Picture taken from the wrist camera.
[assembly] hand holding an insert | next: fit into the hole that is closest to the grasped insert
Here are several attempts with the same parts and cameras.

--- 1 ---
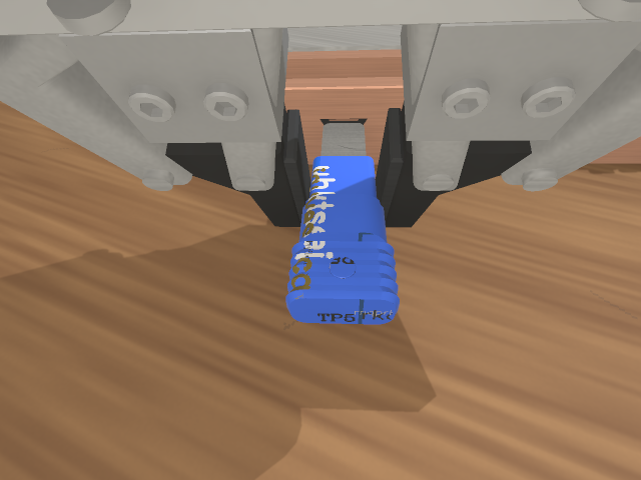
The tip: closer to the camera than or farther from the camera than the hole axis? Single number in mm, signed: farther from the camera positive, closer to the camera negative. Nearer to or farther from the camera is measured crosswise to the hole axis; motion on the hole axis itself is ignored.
0.0
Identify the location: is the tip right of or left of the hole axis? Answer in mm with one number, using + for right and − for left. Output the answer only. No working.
0.0
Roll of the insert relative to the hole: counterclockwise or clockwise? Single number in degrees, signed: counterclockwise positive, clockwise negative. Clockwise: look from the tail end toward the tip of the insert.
0
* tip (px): (343, 126)

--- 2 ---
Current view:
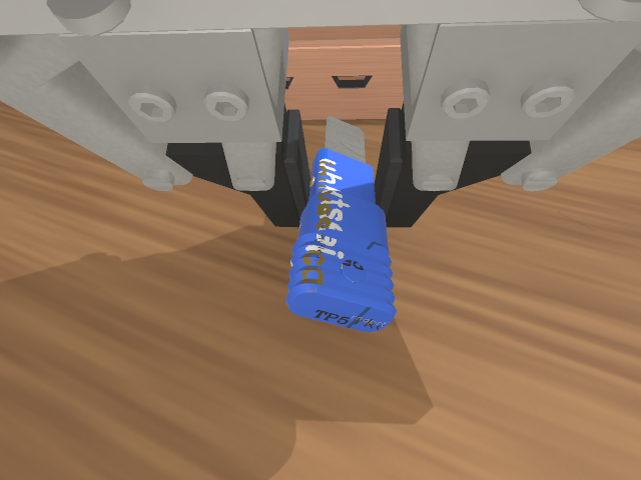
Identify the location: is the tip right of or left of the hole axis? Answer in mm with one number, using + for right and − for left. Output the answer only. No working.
-2.6
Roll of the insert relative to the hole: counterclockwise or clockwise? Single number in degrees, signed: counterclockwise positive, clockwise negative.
-25
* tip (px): (343, 125)

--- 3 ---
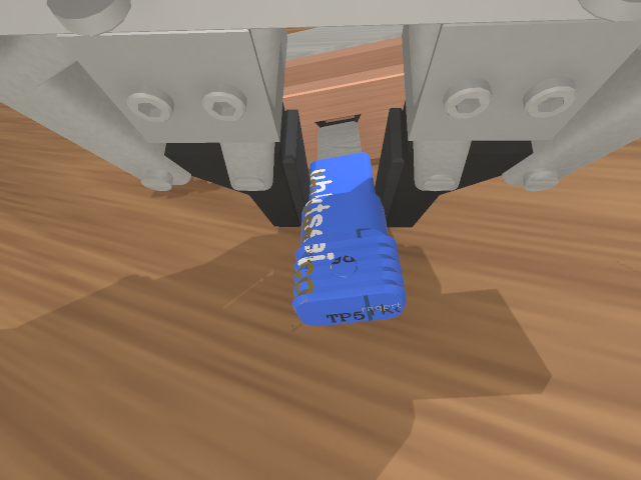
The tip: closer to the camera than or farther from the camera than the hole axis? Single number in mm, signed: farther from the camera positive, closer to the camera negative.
0.3
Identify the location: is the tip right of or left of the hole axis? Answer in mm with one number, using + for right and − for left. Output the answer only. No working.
-0.1
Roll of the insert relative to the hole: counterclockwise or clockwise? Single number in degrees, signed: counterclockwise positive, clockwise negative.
0
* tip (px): (338, 127)

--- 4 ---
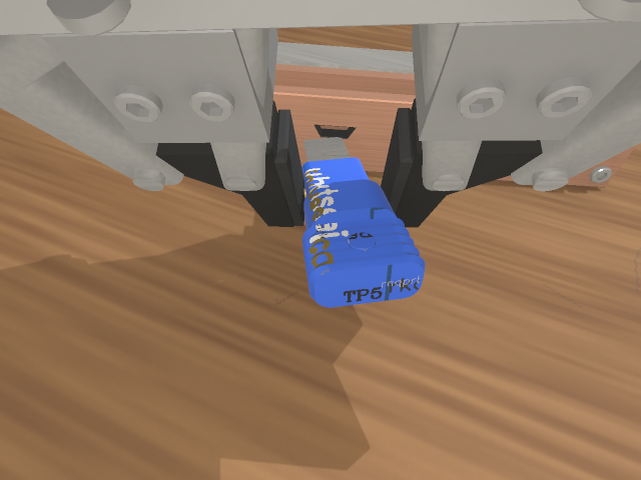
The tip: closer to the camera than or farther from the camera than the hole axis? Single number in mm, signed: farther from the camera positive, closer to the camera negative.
-1.3
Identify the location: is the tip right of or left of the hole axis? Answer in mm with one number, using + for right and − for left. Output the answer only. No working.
-3.6
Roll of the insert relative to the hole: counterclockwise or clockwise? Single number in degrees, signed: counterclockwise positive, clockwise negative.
6
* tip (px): (322, 142)

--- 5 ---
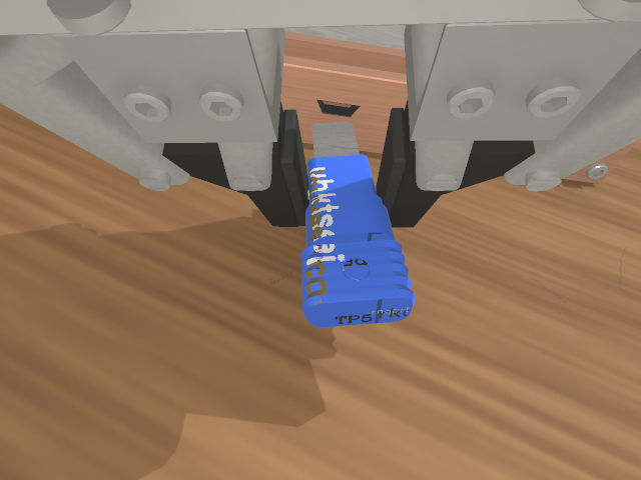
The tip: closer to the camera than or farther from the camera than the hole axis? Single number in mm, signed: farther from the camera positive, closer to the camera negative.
-1.1
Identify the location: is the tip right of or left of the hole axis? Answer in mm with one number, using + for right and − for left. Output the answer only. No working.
-1.4
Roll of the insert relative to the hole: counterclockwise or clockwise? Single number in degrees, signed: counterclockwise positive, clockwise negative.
10
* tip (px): (331, 126)

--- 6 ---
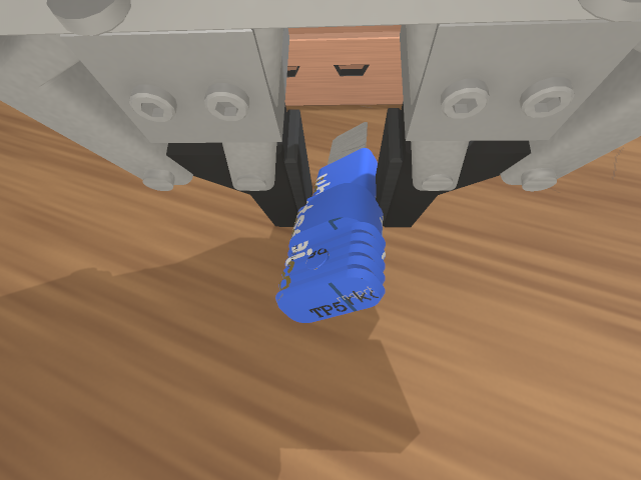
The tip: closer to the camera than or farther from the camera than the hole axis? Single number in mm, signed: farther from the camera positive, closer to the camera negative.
-1.6
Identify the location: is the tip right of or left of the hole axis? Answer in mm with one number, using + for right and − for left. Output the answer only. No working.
0.0
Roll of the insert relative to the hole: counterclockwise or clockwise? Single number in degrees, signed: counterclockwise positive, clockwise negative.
32
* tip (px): (352, 132)

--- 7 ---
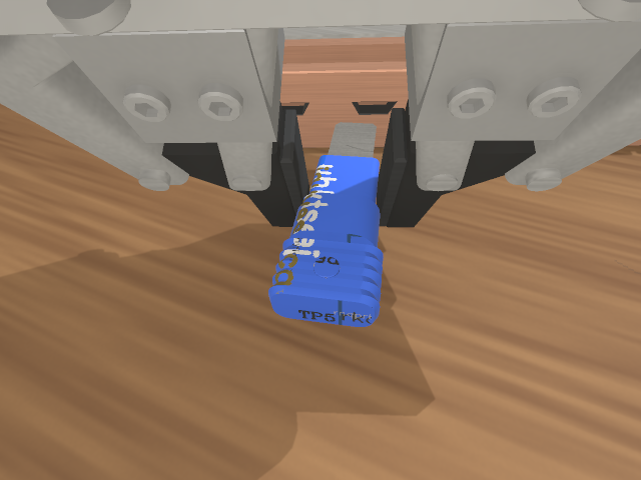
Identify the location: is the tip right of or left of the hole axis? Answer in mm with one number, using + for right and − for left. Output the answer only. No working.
-5.2
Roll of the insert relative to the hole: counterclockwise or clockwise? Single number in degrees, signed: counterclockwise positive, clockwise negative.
0
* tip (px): (356, 126)

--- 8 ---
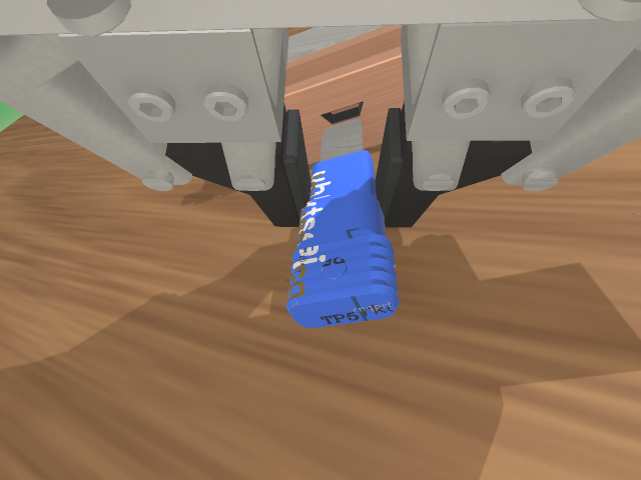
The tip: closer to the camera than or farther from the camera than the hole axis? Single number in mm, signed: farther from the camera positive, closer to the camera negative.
-0.2
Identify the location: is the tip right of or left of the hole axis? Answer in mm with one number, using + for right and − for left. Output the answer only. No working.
-0.1
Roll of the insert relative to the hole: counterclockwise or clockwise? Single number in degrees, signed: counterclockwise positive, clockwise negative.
0
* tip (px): (343, 126)
